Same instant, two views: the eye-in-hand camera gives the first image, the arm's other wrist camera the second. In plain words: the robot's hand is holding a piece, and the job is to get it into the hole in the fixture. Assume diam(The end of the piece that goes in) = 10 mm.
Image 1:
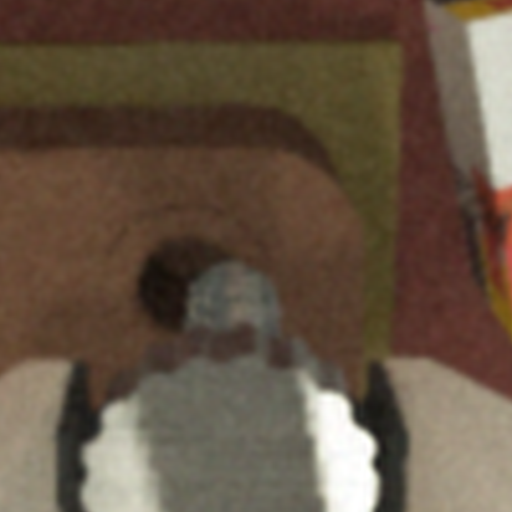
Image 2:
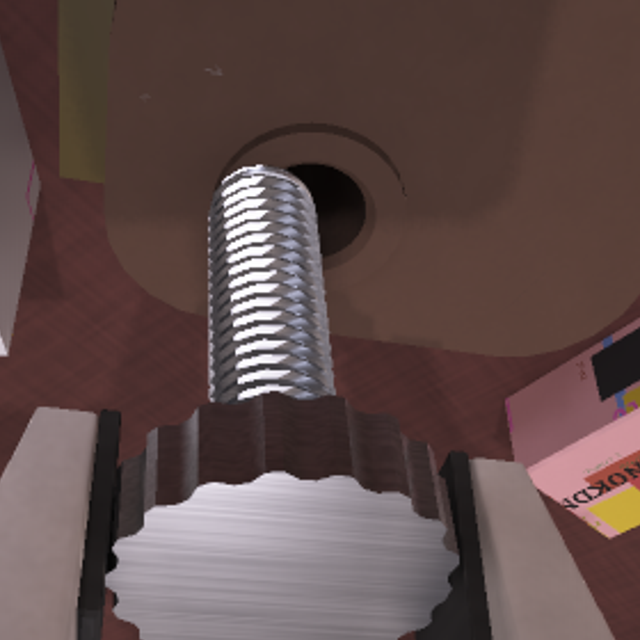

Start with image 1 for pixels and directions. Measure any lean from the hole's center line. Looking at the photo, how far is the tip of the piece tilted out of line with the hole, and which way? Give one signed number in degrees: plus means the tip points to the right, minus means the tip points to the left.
2°

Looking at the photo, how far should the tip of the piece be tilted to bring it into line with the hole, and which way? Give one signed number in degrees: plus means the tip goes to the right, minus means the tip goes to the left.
-2°

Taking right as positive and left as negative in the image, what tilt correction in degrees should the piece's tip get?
-2°

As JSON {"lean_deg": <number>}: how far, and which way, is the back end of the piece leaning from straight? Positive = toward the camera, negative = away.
{"lean_deg": -3}

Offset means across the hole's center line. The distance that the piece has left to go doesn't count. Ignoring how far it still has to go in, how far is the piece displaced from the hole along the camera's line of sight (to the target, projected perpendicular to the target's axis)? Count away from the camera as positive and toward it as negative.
+1.4 mm

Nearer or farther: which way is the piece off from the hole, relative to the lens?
Farther

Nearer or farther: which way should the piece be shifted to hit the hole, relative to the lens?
Nearer

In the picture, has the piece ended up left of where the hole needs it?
No
